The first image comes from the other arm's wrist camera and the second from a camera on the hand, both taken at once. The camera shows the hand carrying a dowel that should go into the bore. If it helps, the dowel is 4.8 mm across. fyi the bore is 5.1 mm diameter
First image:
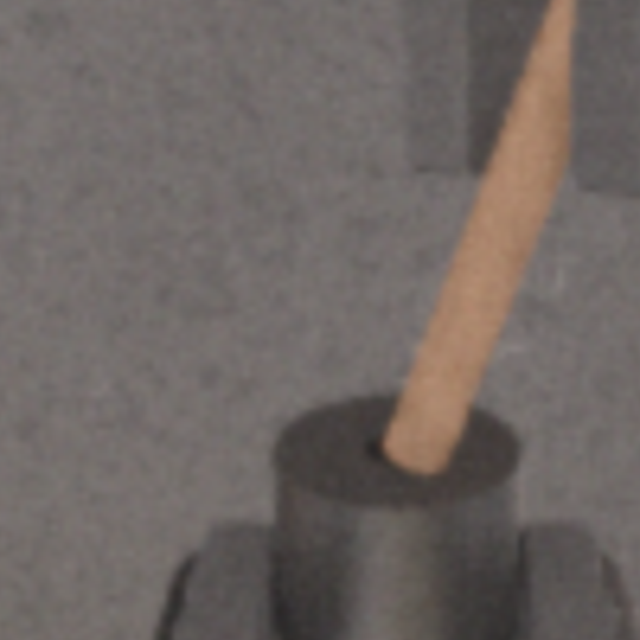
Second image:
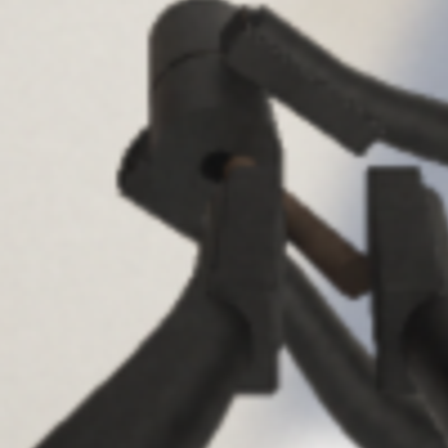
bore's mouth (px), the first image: [397, 447]
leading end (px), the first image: [415, 453]
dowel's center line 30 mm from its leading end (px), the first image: [562, 77]
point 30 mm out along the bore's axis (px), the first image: [396, 52]
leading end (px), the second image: [239, 172]
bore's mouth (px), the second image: [218, 166]
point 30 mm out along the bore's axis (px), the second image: [236, 302]
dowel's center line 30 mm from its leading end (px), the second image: [325, 249]
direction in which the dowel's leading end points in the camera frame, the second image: [-0.38, -0.15, 0.91]
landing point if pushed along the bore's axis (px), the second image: [239, 169]
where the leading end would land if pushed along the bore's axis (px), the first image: [415, 464]
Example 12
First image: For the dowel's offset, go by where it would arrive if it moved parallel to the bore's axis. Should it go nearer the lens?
No
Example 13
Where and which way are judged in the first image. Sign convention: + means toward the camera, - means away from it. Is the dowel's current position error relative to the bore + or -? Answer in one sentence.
The error is +.
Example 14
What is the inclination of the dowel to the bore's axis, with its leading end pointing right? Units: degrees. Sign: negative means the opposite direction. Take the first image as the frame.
-18
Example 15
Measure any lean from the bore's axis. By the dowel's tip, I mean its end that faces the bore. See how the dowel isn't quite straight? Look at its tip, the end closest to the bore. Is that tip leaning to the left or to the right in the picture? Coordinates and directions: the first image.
Left
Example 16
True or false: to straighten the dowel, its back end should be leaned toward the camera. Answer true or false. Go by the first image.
false
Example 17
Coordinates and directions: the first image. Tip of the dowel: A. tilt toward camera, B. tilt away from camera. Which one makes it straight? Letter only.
A
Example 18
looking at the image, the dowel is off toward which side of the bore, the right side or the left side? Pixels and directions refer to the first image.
the right side
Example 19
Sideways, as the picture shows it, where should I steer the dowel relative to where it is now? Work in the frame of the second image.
Further left
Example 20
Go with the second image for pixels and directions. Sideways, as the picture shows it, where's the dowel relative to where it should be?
Too far right
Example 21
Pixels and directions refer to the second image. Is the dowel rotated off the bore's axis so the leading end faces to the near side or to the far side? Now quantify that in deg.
far side, 11 degrees
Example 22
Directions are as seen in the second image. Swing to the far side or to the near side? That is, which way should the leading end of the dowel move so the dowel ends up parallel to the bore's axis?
near side
